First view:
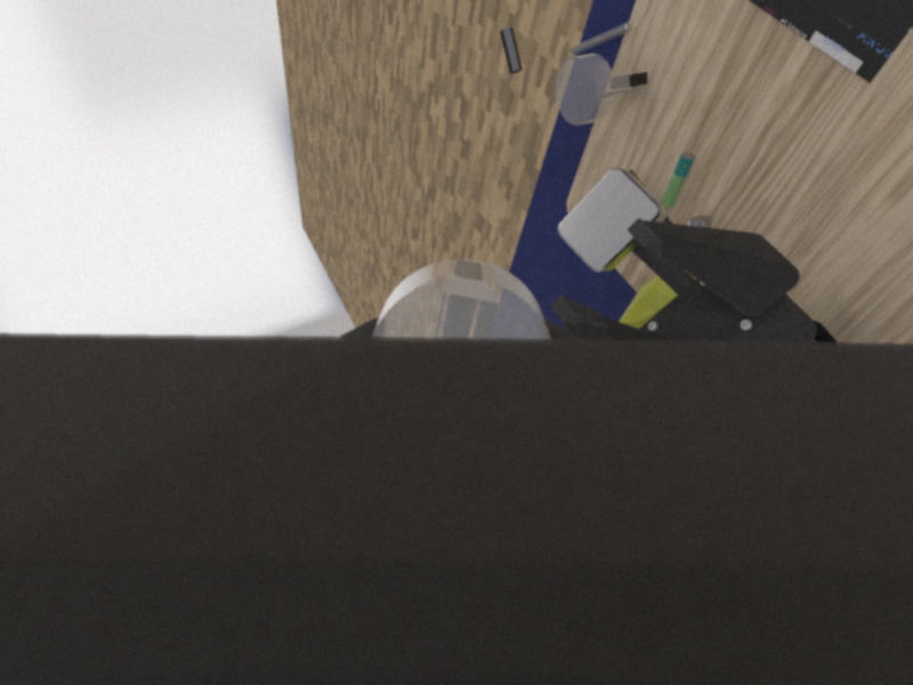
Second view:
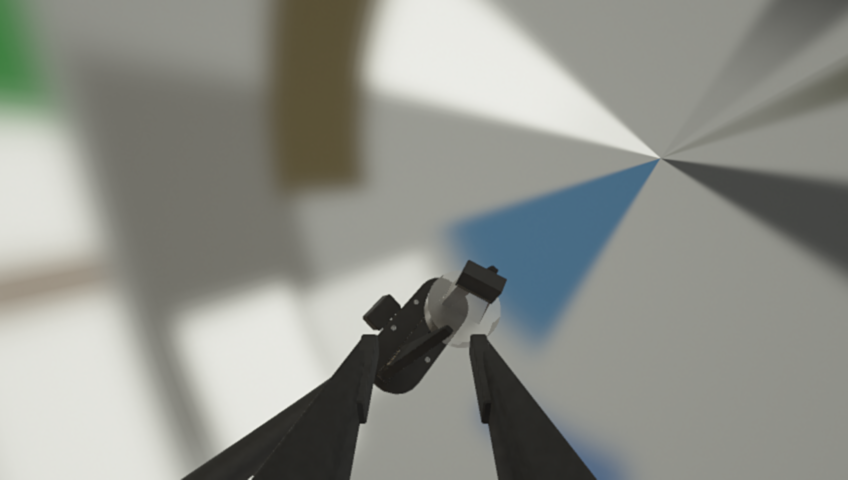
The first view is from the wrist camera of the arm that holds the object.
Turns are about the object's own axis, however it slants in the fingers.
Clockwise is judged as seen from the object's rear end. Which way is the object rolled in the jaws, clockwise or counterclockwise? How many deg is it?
Clockwise, 11°

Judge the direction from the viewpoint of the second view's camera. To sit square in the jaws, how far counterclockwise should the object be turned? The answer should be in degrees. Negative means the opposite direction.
-11

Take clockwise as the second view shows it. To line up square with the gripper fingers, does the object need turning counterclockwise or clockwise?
Clockwise
